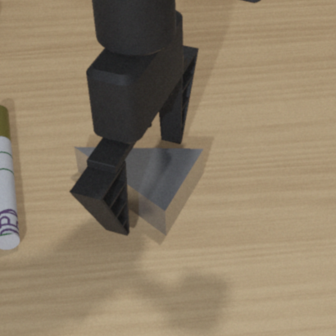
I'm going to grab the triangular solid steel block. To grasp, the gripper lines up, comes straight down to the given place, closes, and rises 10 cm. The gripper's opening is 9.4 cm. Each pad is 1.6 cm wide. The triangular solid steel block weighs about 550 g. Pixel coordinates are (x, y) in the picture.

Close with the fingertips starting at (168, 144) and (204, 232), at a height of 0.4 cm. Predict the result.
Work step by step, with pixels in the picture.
Way in: clear.
The fingers overlap it by 2.0 cm from their tips.
They meet a corner or a slope.
That's too steep for friction to hold.
Answer: It slips out of the fingers as they lift.
